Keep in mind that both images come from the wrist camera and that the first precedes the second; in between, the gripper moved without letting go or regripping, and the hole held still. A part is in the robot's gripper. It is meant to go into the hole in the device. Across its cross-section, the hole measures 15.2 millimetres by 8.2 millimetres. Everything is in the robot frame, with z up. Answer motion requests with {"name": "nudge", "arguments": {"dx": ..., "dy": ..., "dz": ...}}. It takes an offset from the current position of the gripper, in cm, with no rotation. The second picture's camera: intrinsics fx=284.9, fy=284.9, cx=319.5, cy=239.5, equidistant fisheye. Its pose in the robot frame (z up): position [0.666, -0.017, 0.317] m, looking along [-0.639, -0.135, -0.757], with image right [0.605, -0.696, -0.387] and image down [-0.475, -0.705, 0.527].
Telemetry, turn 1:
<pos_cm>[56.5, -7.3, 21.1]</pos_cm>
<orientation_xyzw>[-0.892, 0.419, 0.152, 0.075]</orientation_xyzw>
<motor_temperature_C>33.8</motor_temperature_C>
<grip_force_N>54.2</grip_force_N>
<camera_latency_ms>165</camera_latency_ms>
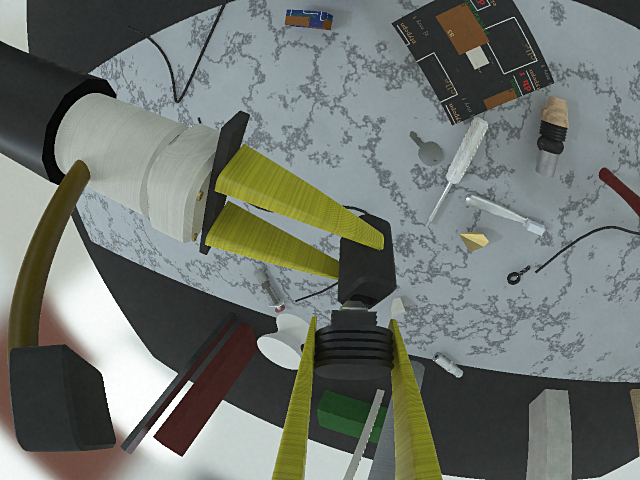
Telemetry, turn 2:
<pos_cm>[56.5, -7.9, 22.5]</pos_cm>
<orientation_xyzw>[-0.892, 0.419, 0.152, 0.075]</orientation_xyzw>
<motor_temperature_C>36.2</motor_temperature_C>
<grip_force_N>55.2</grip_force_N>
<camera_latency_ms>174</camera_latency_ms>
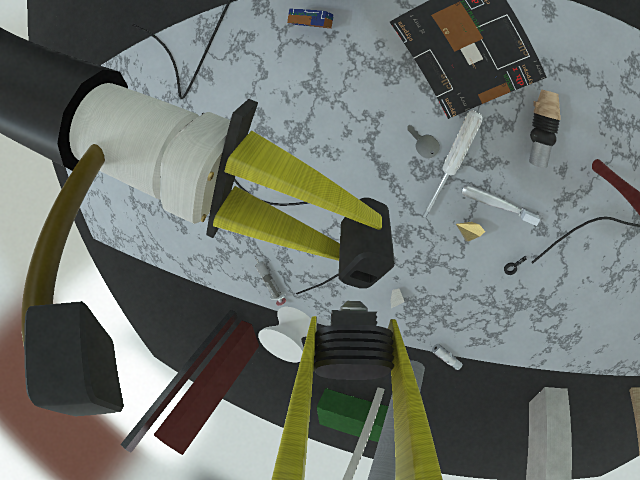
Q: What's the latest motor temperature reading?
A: 36.2 C

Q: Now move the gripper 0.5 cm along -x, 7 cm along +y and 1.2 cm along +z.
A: {"name": "nudge", "arguments": {"dx": -0.5, "dy": 7.0, "dz": 1.2}}

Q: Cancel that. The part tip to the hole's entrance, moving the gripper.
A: {"name": "nudge", "arguments": {"dx": 0.1, "dy": 0.1, "dz": -2.0}}
